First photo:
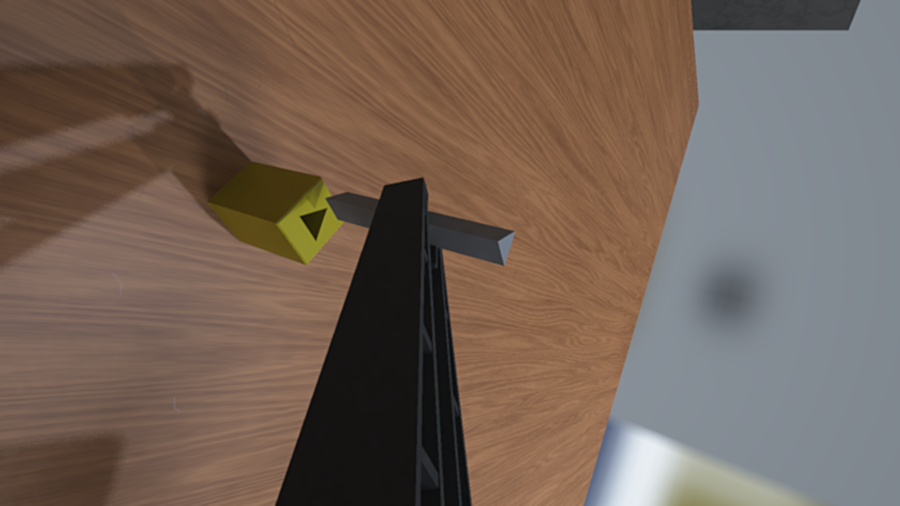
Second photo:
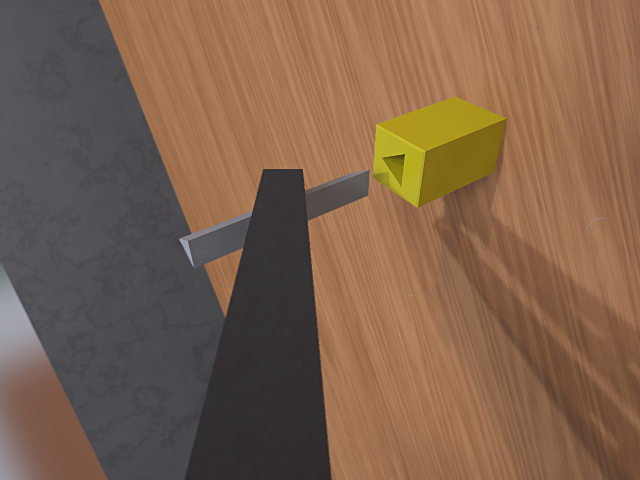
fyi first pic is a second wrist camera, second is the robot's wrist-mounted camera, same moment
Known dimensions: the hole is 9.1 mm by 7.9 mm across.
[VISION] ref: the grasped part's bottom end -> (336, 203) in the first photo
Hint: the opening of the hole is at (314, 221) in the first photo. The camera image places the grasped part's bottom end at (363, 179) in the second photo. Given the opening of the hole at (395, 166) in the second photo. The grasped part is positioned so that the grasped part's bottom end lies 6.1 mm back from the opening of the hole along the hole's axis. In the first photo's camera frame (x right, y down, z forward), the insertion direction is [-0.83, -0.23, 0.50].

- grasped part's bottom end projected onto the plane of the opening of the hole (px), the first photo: (319, 198)
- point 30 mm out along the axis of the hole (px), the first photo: (408, 249)
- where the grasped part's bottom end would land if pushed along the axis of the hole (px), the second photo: (382, 171)
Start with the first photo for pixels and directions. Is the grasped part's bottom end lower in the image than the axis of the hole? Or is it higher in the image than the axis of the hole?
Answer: higher
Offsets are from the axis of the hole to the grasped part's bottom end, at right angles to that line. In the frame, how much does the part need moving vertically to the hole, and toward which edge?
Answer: 5.9 mm, toward the bottom edge
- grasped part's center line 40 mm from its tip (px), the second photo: (215, 238)
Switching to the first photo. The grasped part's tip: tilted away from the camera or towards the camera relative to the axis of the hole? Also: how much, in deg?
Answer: 0 deg
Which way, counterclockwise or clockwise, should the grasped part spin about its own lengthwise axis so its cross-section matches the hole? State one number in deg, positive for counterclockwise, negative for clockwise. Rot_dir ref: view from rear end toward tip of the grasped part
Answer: 0
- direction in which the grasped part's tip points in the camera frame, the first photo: [-0.83, -0.23, 0.50]
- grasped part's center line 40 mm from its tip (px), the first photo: (477, 239)
